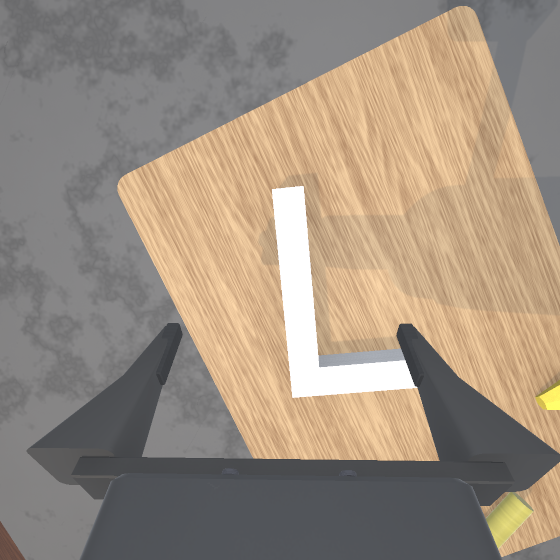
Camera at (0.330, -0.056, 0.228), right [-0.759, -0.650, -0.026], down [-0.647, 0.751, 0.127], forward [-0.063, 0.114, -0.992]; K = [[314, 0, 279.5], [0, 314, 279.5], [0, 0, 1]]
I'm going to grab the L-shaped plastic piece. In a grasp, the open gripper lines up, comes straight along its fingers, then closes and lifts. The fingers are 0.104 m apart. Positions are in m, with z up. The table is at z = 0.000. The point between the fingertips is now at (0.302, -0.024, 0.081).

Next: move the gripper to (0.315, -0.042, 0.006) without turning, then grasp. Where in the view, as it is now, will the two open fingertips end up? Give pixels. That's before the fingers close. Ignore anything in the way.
(218, 269) and (365, 269)

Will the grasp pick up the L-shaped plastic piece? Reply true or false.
true

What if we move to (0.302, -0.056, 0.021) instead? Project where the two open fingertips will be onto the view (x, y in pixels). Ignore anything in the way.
(241, 267) and (399, 267)

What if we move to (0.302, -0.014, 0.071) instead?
(176, 337) and (377, 338)

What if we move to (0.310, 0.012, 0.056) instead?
(146, 354) and (327, 355)

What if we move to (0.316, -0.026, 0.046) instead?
(185, 294) and (362, 294)

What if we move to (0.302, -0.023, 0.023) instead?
(209, 306) and (365, 306)

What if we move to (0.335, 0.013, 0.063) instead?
(104, 332) and (294, 332)

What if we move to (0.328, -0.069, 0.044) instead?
(215, 225) and (396, 224)
